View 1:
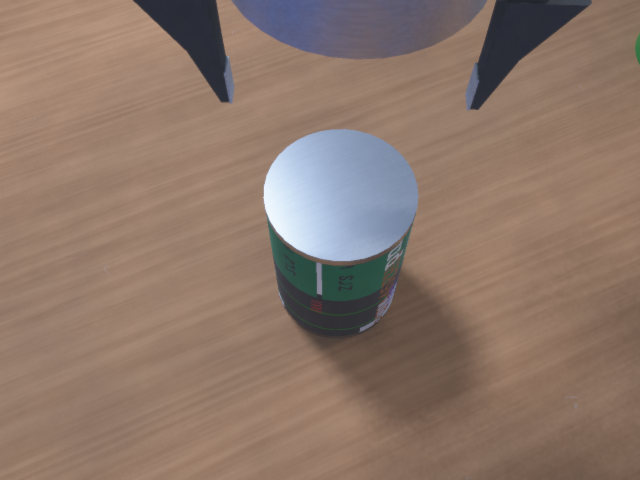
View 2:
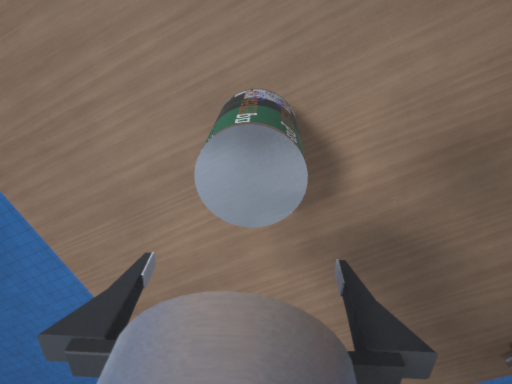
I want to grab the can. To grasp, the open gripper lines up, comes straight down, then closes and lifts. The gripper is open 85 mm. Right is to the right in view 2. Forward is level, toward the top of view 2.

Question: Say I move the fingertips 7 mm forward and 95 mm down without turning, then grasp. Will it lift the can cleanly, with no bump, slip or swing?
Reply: Yes.

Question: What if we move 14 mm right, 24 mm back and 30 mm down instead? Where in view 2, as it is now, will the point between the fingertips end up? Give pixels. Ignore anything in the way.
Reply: (273, 262)

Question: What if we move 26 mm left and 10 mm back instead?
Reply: (191, 277)
